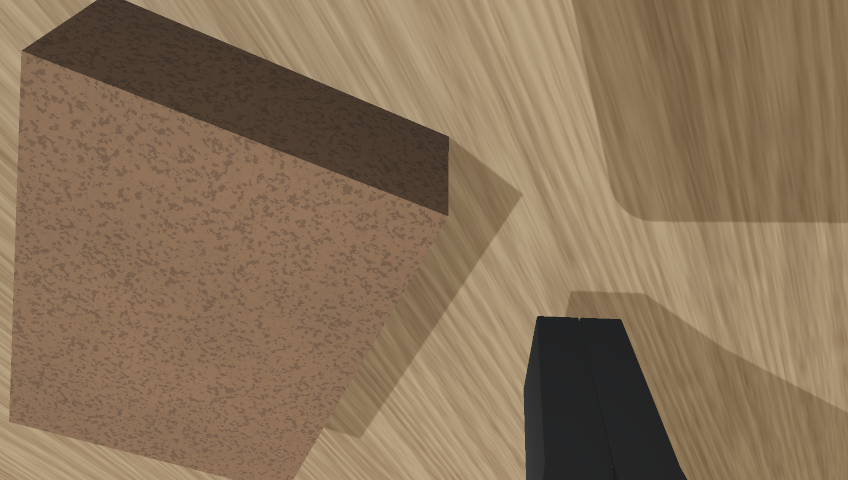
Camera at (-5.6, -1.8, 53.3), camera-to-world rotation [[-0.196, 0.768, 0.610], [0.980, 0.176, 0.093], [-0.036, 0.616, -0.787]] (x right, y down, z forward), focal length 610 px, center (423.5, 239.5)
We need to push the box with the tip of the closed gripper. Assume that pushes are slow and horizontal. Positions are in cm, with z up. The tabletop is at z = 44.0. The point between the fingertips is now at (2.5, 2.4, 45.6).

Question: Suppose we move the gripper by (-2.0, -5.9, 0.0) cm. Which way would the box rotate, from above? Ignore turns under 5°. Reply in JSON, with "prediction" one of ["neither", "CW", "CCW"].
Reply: {"prediction": "CCW"}
